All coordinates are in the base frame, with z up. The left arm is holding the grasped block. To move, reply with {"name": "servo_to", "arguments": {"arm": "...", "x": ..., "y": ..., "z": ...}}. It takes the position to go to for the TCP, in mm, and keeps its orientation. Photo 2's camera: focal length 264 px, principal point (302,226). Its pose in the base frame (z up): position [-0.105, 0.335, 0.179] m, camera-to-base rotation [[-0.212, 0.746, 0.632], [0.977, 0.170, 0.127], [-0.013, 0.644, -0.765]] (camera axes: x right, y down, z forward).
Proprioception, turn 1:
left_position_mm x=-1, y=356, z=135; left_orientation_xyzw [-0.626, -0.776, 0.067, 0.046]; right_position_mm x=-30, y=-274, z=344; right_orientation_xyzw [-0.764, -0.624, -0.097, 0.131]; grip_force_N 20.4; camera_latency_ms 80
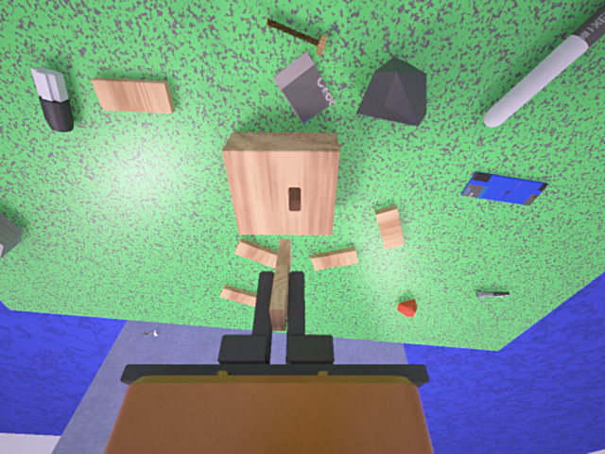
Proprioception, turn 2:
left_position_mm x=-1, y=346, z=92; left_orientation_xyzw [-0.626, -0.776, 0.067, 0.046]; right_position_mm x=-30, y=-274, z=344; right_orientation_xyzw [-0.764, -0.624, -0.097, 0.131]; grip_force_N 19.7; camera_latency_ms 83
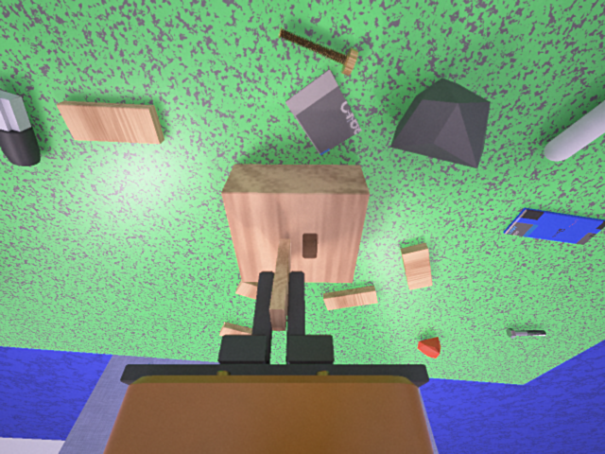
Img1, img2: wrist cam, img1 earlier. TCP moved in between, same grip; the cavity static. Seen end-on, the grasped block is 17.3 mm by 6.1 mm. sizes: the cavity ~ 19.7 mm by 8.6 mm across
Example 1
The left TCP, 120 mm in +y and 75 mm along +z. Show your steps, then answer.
Now at x=-1, y=346, z=92
Move by x=0, y=120, z=75
x: -1 + 0 = -1
y: 346 + 120 = 466
z: 92 + 75 = 167
So: {"name": "servo_to", "arguments": {"arm": "left", "x": -1, "y": 466, "z": 167}}

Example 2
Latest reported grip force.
19.7 N
